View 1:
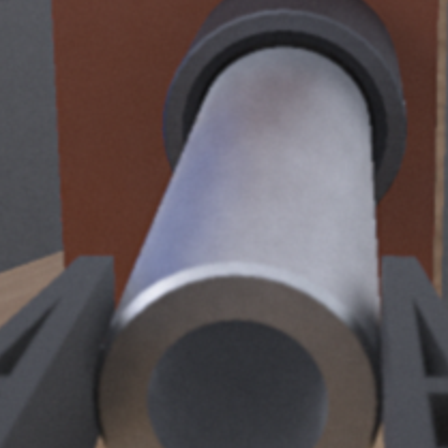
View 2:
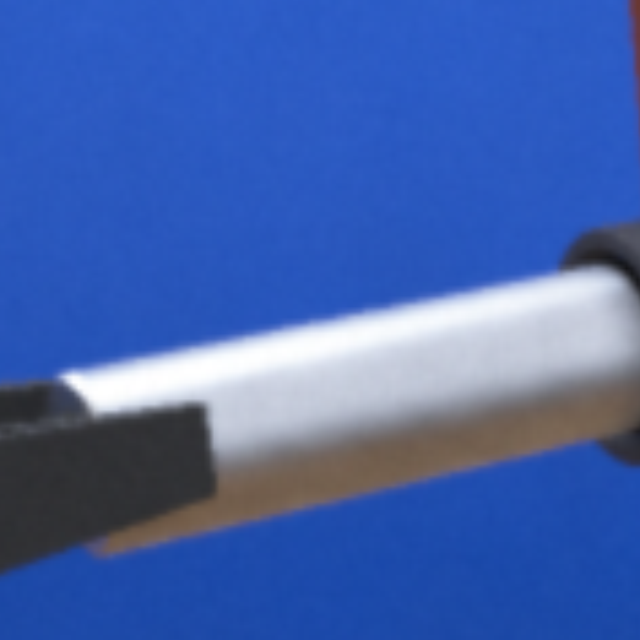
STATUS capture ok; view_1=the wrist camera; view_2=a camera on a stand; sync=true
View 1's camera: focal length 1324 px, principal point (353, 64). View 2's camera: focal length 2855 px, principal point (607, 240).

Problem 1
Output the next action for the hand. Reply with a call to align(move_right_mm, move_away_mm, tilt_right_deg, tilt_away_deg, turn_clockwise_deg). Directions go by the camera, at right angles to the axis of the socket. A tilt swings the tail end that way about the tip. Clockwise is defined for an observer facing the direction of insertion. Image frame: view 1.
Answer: align(0.0, 0.1, 0, 0, 0)
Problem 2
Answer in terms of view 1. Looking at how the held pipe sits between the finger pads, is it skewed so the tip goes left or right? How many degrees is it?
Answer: Right, 0.1 degrees
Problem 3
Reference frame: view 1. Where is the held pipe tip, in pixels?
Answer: (284, 130)
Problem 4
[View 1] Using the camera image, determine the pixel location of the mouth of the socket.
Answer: (284, 130)
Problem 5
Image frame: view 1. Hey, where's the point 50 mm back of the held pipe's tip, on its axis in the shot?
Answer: (261, 263)
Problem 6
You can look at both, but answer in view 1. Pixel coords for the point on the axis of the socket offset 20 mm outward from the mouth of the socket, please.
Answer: (277, 174)
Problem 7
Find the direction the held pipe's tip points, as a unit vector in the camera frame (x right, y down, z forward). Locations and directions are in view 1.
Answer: [0.00, -0.23, 0.97]
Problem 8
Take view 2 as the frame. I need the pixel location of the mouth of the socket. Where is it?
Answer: (614, 348)
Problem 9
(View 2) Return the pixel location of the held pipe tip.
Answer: (613, 348)
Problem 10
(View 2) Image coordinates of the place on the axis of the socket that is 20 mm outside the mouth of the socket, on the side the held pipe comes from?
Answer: (491, 375)
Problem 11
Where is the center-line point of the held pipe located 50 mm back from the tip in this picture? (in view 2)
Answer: (292, 419)
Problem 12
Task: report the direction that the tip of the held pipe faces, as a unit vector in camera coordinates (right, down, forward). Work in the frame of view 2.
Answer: [0.84, -0.17, 0.51]
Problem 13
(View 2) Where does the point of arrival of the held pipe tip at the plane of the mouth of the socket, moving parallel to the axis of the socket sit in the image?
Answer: (614, 347)
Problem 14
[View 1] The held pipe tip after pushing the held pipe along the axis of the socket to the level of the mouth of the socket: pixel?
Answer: (284, 129)
